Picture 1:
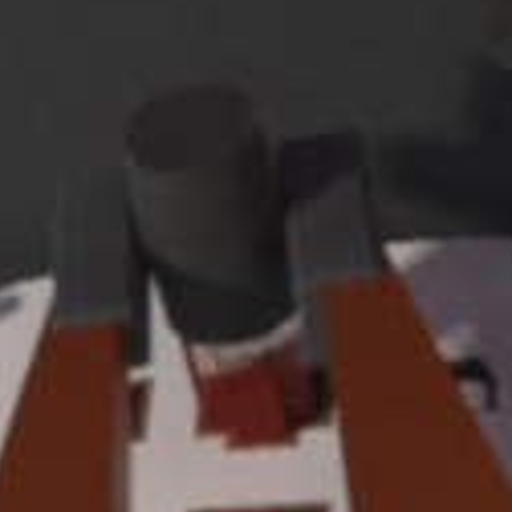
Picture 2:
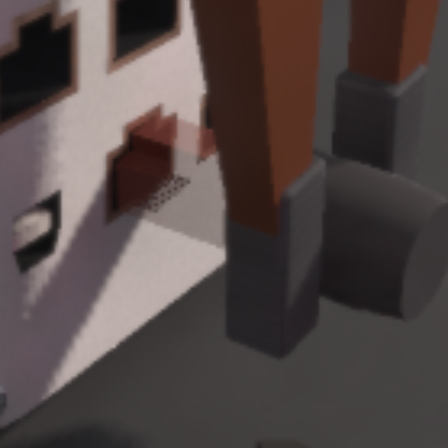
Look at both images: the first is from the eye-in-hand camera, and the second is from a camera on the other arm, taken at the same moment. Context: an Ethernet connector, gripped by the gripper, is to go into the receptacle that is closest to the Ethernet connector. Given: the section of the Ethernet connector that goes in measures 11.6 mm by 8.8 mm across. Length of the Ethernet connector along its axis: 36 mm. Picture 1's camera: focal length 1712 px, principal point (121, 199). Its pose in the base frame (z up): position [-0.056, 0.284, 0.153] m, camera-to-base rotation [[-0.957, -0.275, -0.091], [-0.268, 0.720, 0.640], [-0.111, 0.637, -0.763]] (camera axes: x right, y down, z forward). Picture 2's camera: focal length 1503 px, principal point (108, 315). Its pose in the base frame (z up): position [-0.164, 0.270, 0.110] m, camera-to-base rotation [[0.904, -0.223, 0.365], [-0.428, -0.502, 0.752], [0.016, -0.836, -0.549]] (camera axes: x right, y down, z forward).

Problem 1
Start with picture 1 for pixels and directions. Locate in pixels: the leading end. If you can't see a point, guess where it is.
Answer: (259, 403)
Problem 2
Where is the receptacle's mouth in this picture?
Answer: (264, 400)
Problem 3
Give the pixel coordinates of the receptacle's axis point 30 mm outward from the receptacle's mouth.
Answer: (209, 178)
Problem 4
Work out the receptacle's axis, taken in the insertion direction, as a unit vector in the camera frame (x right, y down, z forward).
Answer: [0.22, 0.76, 0.61]
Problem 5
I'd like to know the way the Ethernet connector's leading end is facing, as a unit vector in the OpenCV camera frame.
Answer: [0.22, 0.76, 0.61]
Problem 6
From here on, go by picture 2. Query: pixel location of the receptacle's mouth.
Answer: (141, 167)
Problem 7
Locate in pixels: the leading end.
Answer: (145, 162)
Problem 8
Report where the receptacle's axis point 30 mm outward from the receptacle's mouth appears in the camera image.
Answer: (370, 247)
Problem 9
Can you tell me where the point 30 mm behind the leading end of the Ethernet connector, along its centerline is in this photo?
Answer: (374, 242)
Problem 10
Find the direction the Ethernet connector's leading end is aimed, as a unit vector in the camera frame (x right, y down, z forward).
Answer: [-0.81, -0.33, 0.49]
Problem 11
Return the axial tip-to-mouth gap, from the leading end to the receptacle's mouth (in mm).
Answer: 0.1 mm
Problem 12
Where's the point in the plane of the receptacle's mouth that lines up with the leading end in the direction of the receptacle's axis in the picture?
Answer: (143, 162)
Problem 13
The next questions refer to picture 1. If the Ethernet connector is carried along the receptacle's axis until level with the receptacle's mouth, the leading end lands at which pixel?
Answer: (259, 404)
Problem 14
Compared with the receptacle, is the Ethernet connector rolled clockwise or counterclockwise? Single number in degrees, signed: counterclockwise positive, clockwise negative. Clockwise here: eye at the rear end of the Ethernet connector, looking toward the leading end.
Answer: 7
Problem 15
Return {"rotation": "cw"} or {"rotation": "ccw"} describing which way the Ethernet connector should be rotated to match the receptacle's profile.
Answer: {"rotation": "cw"}
